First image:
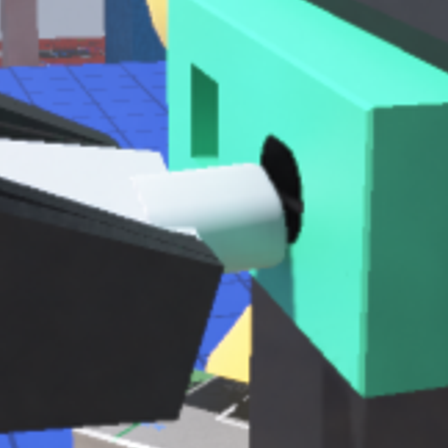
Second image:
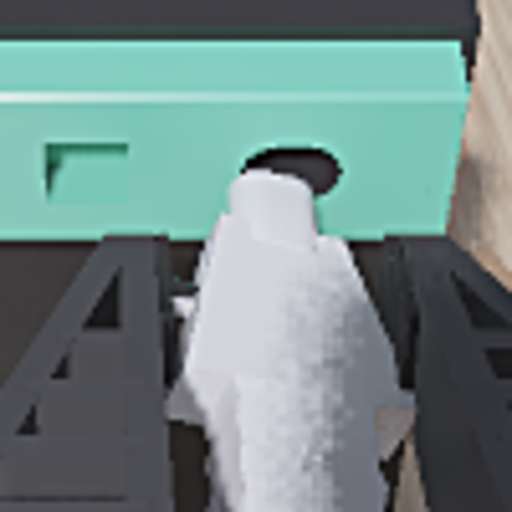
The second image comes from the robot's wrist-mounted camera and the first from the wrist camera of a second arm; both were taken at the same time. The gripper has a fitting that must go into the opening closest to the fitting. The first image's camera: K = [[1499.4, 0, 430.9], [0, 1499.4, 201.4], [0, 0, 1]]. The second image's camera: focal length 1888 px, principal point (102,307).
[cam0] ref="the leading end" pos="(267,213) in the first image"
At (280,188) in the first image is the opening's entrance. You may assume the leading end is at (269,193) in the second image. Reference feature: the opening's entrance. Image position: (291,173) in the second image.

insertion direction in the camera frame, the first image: [0.92, -0.08, 0.39]
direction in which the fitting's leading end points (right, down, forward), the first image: [0.91, -0.12, 0.39]
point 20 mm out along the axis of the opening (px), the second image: (305,316)
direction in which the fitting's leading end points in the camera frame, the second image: [-0.01, -0.75, 0.66]
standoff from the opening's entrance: 0.3 mm
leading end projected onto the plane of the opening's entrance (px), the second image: (269,191)
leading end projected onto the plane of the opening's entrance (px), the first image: (271,213)
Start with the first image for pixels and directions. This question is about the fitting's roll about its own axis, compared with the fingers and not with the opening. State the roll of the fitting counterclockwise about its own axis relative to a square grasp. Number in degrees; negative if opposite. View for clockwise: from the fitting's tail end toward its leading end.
-17.6
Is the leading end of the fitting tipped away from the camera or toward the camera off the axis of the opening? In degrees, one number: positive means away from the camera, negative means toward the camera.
-0.5
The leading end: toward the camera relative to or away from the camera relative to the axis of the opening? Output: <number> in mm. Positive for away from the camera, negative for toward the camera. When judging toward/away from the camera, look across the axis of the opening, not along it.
+2.7
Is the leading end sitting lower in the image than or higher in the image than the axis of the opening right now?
lower
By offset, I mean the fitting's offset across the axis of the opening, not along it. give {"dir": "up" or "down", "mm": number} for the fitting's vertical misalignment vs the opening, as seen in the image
{"dir": "down", "mm": 1.7}
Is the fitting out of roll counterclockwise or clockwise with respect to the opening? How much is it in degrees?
17.6° clockwise
